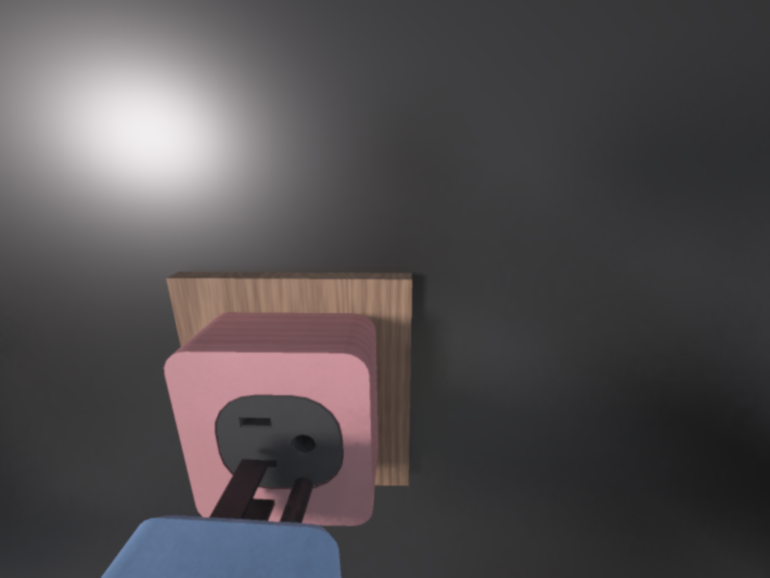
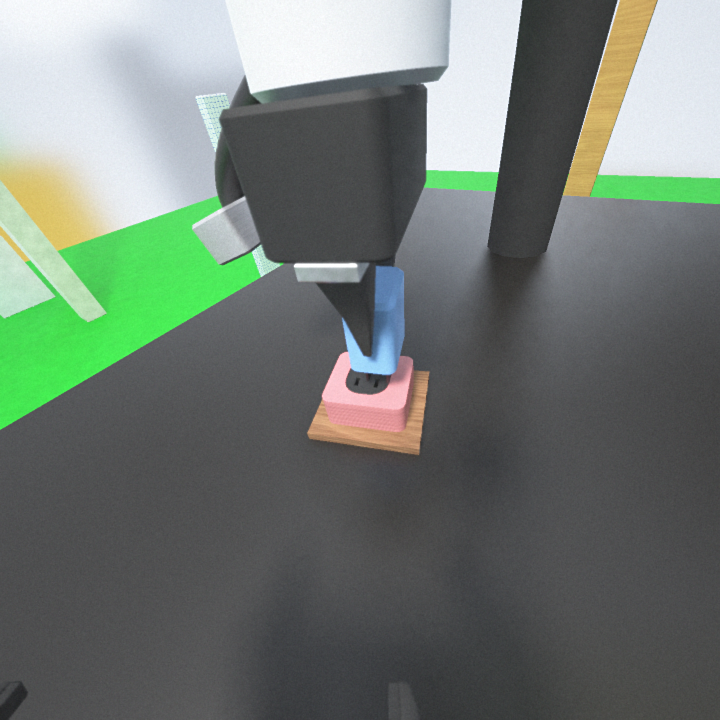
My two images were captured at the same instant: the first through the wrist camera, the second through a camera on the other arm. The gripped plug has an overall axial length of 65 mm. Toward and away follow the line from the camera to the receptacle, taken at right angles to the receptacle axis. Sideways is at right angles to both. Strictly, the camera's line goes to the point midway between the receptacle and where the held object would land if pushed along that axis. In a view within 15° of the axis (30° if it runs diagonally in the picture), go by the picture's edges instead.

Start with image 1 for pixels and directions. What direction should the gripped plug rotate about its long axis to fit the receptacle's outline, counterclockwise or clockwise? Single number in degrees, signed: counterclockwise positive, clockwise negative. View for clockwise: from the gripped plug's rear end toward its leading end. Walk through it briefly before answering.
Across its leading end, its midline runs from (247, 480) to (313, 483)
Matched to the receptacle, that would run from (247, 480) to (313, 483)
So it's rolled about 0°
So: 0

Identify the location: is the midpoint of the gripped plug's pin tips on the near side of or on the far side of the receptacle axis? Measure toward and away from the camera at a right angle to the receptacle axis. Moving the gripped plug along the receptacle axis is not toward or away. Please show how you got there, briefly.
Image 1: leading end at (280, 481), receptacle at (279, 444)
Image 2: leading end at (380, 373), receptacle at (368, 376)
Let g be the gap along the axis, d the offset away from image 1's camera, and s the offset to the right in image 1
s ≈ 3.5 mm
In image 1 it looks 7.6 mm out along the axis: 0.71 g + 0.71 d - 0.02 s = 7.6
In image 2 it looks 1.0 mm out along the axis: 0.71 g - 0.47 d + 0.52 s = 1.0
Solving: g = 3.6 mm, d = 7.2 mm
So: Far side

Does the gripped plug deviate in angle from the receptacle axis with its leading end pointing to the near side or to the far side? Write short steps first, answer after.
If it were straight, the gripped plug would be seen about 49° from end-on
It's seen about 52° from end-on
Its rear end leans 52 - 49 = 3° to the far side, so its leading end points to the near side
So: Near side

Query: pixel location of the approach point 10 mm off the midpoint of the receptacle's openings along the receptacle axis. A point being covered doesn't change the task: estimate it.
(265, 477)

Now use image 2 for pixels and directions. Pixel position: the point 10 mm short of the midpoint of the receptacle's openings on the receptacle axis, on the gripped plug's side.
(367, 365)

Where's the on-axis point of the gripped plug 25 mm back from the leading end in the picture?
(378, 343)

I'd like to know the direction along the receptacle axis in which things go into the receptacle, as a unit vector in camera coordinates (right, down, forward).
[0.09, 0.73, 0.67]

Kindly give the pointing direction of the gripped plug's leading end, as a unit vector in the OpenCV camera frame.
[0.07, 0.70, 0.71]

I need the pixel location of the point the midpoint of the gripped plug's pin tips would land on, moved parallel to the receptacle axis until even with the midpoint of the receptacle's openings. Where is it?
(380, 377)

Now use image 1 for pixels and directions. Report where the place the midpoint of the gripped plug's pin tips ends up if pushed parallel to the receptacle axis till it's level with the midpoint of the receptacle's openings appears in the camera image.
(284, 470)

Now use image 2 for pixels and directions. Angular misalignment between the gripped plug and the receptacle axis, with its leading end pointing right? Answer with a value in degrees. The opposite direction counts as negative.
-1
